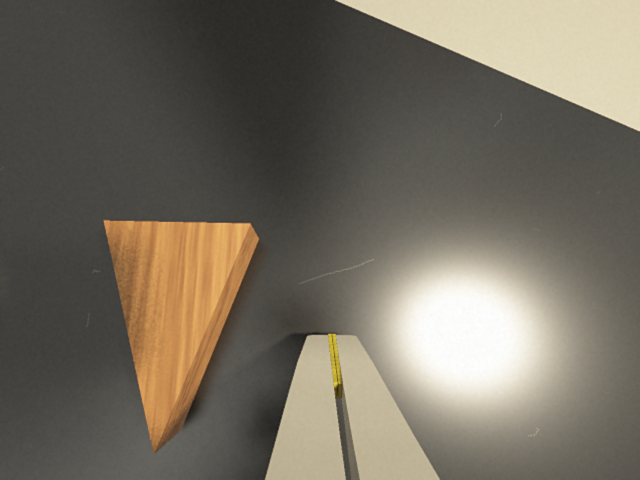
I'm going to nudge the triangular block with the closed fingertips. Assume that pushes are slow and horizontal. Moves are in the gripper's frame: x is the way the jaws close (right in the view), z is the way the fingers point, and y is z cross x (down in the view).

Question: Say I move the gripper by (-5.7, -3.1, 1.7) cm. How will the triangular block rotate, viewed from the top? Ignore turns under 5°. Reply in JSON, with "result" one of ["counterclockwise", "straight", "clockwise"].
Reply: {"result": "counterclockwise"}

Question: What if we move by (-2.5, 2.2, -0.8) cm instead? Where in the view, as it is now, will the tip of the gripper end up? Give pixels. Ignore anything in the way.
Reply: (262, 404)

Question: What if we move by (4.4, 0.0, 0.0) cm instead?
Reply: (448, 340)
